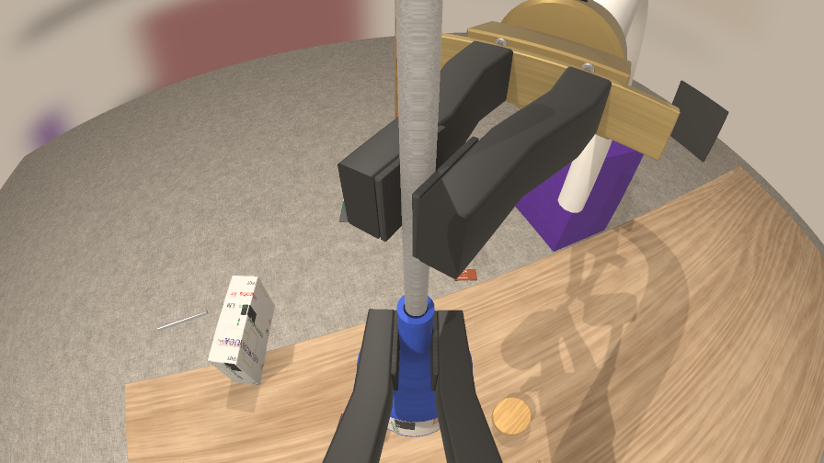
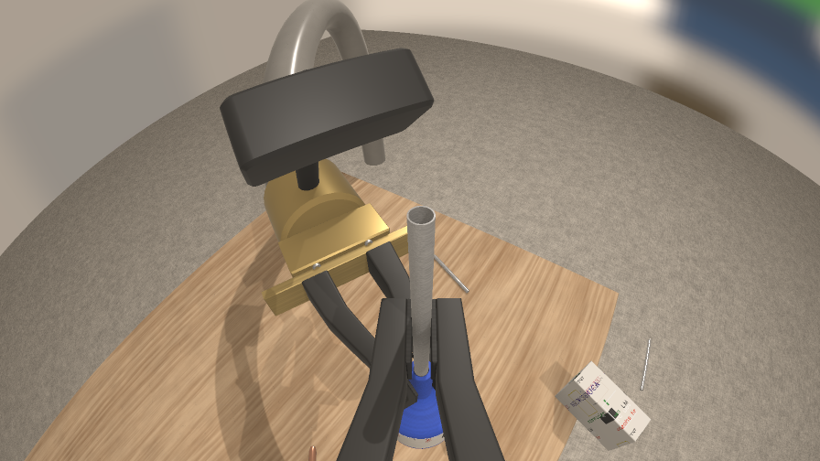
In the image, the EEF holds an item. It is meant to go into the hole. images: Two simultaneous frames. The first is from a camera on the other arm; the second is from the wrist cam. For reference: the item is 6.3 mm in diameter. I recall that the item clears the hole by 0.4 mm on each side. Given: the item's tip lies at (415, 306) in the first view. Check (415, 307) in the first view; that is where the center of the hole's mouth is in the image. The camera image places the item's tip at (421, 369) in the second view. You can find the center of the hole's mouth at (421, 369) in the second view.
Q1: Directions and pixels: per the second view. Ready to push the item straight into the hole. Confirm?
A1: Yes. It's lined up and straight, so push it straight in.
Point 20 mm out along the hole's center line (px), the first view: (416, 265)
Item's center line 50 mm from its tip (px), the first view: (417, 158)
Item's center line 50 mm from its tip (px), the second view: (421, 313)
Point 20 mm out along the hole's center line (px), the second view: (421, 351)
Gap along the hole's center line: 0 mm
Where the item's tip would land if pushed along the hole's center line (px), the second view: (421, 369)
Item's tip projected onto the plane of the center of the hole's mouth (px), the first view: (415, 306)
